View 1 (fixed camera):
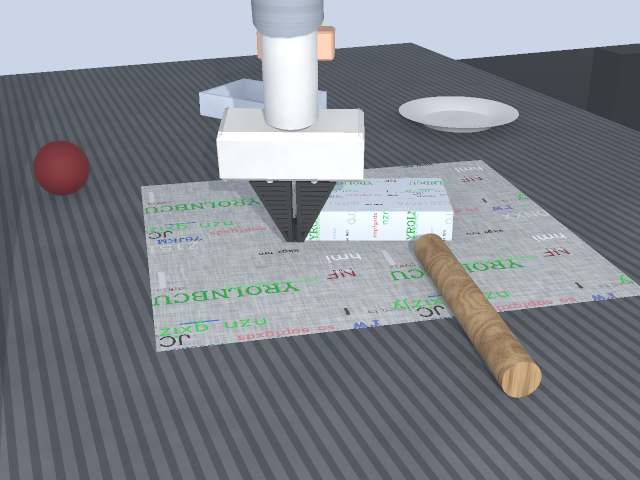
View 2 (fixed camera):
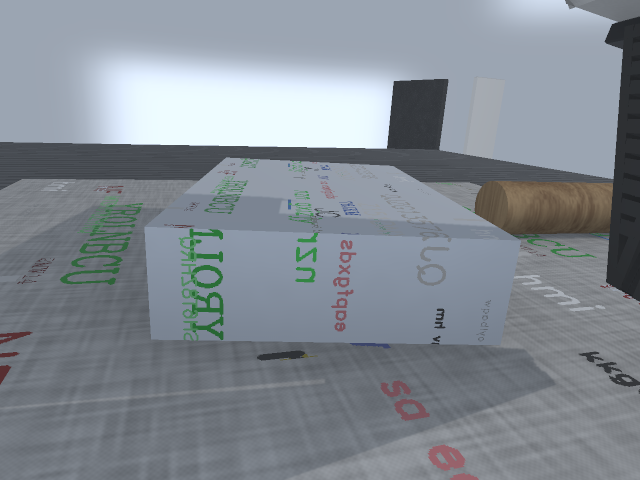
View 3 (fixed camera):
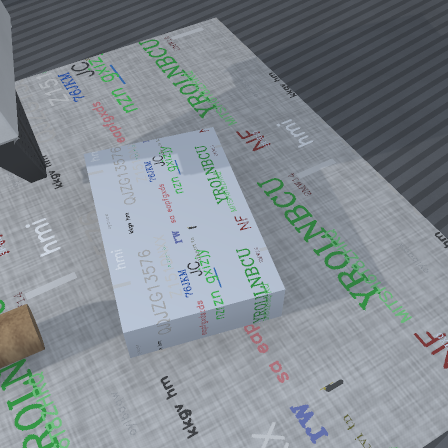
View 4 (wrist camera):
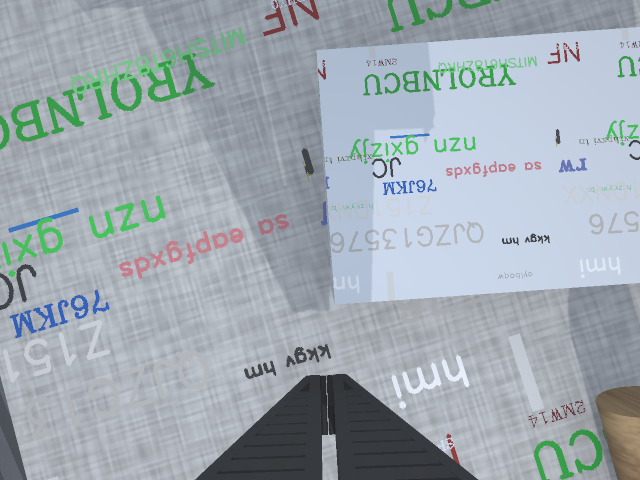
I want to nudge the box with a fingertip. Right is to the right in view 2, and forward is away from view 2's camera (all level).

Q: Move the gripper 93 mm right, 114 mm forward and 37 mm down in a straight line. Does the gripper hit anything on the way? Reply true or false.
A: true
